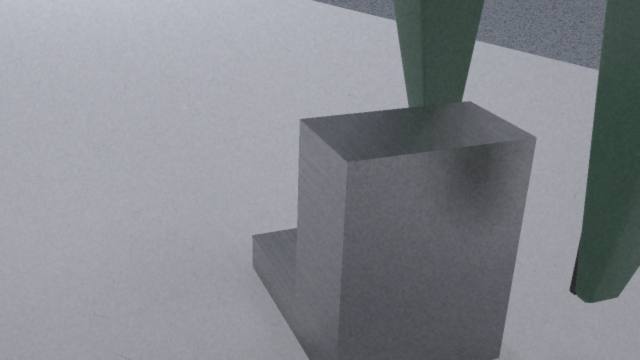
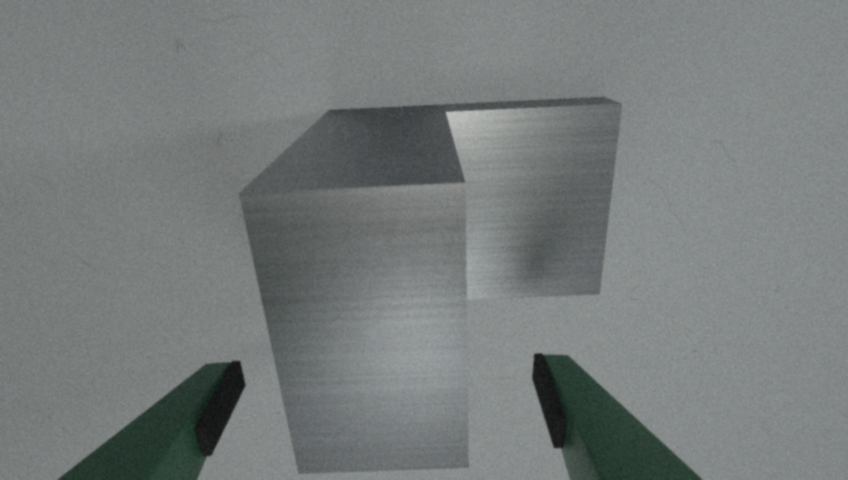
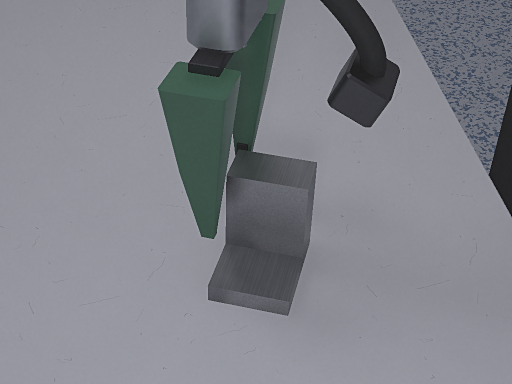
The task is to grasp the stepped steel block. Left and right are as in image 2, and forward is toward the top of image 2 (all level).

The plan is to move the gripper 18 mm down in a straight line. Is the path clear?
Yes.
